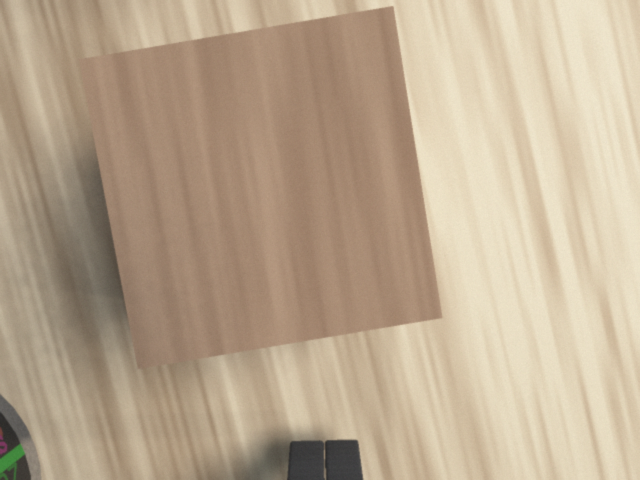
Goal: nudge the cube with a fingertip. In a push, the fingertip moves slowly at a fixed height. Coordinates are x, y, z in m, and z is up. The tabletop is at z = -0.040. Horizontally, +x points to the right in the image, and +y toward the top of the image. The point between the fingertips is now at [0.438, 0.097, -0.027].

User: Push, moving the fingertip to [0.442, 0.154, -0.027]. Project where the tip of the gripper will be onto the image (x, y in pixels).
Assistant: [339, 241]

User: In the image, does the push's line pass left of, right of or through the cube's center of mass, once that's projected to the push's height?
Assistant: Right of it

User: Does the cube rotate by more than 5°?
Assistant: Yes.
